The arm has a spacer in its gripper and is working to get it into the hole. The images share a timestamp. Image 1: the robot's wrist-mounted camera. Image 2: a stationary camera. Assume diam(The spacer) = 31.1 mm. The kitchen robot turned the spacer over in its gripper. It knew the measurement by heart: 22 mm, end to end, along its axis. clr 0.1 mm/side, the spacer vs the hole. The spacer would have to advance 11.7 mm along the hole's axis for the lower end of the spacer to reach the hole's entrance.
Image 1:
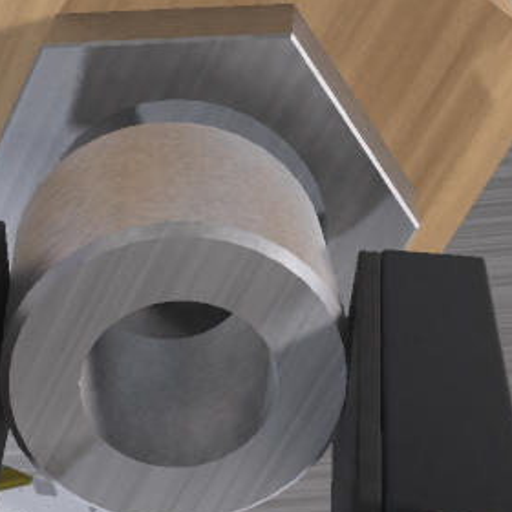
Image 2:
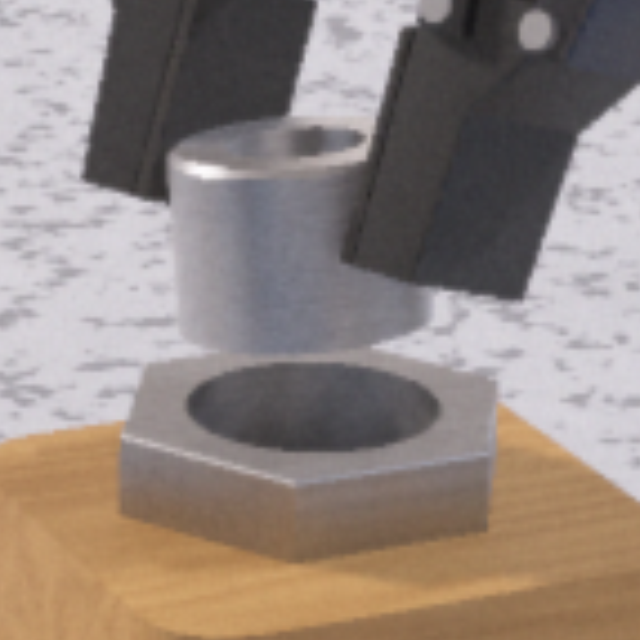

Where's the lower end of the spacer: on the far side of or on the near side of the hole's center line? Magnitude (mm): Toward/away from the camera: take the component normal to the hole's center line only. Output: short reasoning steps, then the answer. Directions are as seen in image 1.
Image 1: leading end at [169, 266], hole at [182, 236]
Image 2: leading end at [306, 320], hole at [313, 406]
Let g be the gap along the axis, d the offset away from image 1's camera, and s the offset to the right in image 1
s ≈ -0.8 mm
In image 1 it looks 3.2 mm out along the axis: 0.45 g + 0.89 d + 0.01 s = 3.2
In image 2 it looks 10.2 mm out along the axis: 0.94 g + 0.24 d + 0.26 s = 10.2
Solving: g = 11.7 mm, d = -2.3 mm
Final answer: near side, 2.3 mm
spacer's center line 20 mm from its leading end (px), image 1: [178, 373]
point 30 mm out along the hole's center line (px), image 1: [156, 384]
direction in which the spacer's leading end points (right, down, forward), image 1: [-0.08, -0.48, 0.88]
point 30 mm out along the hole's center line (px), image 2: [321, 170]
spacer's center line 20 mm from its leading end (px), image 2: [297, 159]
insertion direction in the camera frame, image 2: [-0.05, 0.97, 0.22]
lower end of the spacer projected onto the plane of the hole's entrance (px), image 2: [303, 412]
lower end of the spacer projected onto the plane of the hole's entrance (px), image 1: [179, 215]

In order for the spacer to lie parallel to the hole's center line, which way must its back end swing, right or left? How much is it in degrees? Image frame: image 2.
right, 5°

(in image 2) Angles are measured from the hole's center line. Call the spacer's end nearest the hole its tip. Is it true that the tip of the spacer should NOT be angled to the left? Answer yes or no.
no
